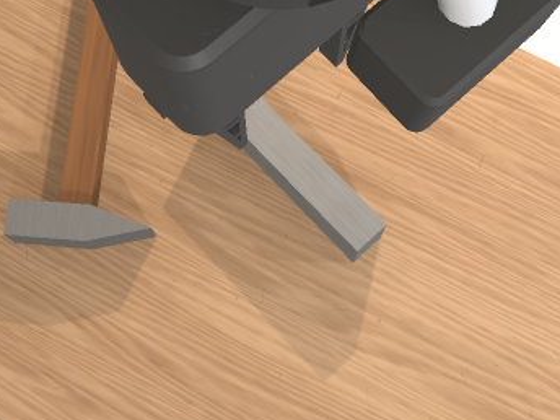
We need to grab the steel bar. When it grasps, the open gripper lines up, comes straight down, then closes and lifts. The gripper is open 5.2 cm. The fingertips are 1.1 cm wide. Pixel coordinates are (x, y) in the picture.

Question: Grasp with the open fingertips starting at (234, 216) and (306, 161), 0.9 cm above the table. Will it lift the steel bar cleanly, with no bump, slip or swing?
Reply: No.
